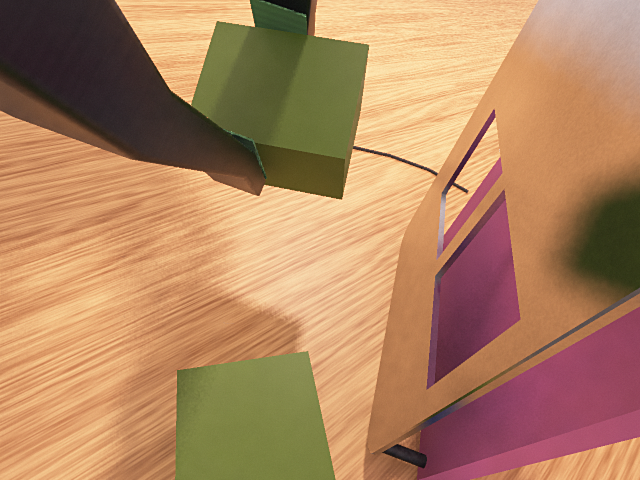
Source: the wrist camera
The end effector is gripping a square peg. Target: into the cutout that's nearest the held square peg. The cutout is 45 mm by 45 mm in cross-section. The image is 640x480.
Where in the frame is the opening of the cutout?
[465, 185]
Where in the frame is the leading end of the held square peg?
[354, 131]
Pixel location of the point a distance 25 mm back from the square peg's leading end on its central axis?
[287, 120]
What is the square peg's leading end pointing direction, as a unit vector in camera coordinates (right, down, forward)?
[0.98, 0.20, -0.08]
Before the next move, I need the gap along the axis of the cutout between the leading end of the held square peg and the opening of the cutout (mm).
47.7
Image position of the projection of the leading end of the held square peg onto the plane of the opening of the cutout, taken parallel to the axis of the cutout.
[479, 175]
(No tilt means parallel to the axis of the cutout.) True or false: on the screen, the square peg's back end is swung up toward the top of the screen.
False
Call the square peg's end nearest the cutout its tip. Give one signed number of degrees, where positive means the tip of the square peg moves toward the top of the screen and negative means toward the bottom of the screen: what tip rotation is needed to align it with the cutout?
-9
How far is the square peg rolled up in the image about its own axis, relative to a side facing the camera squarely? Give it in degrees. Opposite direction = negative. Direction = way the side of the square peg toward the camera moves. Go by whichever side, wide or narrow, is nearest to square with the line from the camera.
28
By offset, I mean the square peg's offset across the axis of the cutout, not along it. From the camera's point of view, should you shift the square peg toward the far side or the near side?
The far side
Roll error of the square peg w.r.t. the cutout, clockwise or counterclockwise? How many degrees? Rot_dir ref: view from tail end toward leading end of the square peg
32° clockwise
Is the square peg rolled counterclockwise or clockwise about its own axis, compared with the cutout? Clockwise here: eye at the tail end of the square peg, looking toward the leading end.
clockwise
